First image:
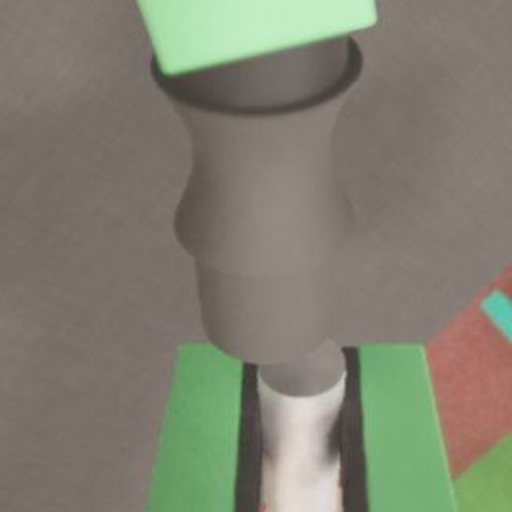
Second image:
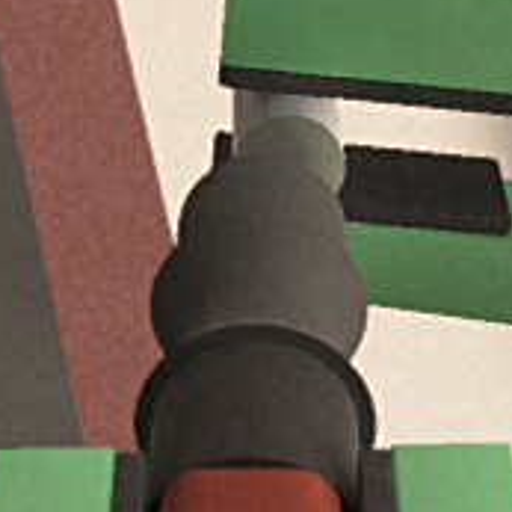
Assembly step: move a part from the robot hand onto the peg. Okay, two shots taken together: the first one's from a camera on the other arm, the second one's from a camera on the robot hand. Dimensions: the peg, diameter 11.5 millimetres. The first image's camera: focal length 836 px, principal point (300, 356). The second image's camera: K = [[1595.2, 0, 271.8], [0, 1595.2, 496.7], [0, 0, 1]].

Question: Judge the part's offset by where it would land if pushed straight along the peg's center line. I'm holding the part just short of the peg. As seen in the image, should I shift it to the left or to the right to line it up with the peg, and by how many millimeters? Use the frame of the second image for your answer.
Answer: To the right, 3.0 mm
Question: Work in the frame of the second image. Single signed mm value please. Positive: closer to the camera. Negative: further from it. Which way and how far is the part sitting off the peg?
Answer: -3.7
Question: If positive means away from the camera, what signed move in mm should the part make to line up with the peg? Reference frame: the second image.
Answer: -3.7 mm
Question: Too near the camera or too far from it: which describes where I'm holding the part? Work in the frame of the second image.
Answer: Too far from it.
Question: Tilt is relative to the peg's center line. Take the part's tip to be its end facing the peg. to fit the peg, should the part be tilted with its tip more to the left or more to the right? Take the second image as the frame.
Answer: left
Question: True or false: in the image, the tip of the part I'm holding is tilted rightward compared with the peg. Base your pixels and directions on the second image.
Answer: True
